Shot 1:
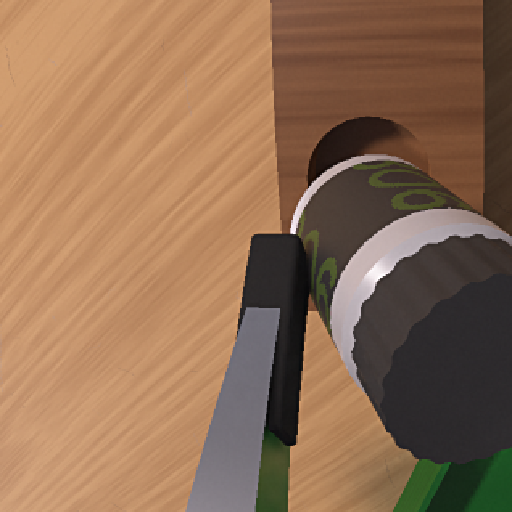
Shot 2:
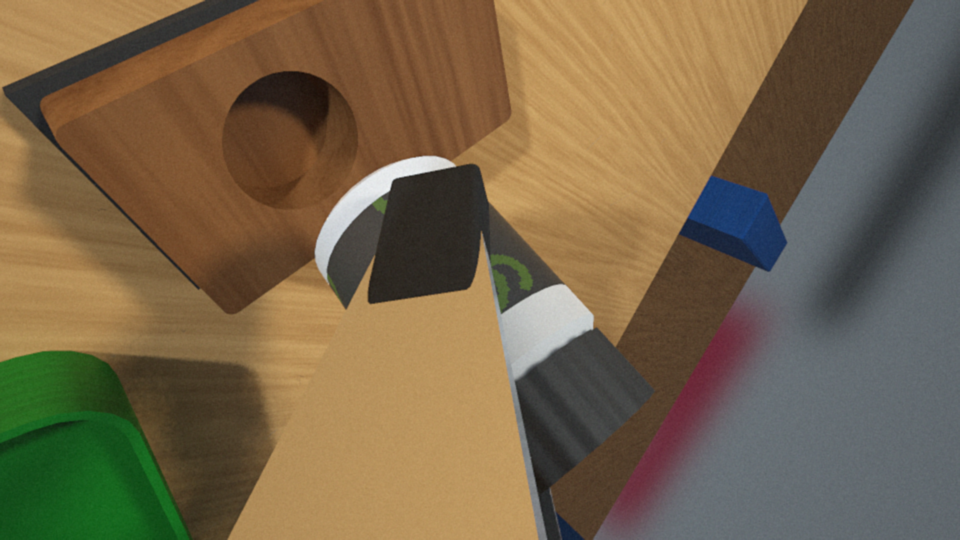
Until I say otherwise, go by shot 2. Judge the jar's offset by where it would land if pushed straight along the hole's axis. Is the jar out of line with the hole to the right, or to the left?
left
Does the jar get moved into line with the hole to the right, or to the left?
right
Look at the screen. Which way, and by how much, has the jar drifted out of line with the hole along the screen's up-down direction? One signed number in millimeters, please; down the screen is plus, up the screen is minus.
+2 mm
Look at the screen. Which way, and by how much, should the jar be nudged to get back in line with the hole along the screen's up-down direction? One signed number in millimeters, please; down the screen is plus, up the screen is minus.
-2 mm
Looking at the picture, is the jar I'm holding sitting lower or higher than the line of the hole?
lower
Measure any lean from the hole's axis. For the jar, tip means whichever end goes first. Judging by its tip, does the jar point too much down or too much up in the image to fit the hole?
up
